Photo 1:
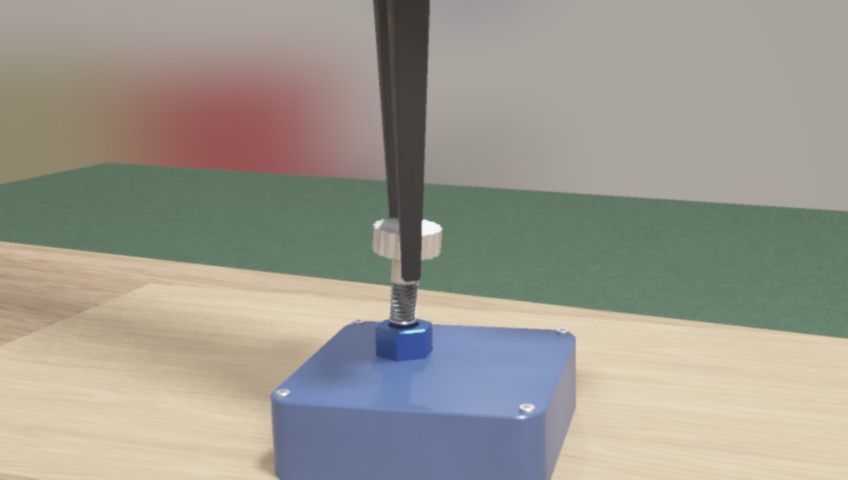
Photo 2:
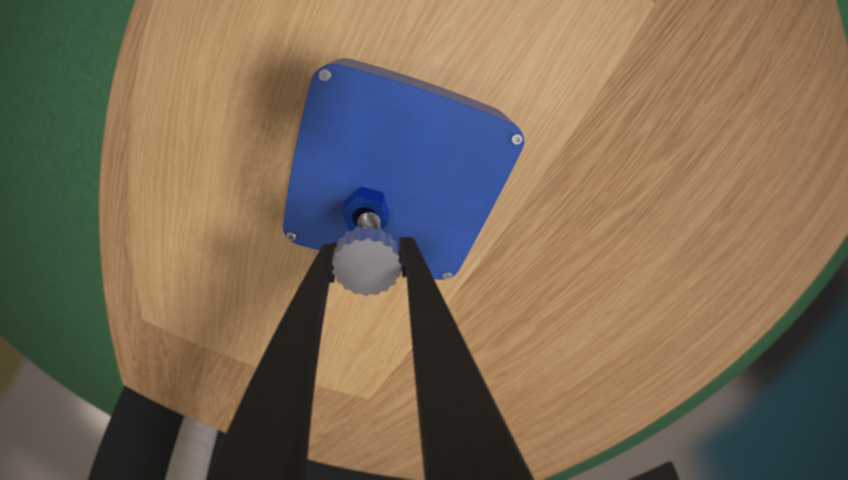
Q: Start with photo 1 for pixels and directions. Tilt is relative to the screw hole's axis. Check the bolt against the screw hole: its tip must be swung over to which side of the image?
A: Right
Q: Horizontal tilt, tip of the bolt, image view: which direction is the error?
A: Left
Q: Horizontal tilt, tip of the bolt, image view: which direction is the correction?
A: Right
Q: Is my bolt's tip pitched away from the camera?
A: Yes.
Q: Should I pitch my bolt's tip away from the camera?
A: No.
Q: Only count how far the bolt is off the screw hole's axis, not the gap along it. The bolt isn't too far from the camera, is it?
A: No, it isn't.
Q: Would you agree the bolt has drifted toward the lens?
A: Yes
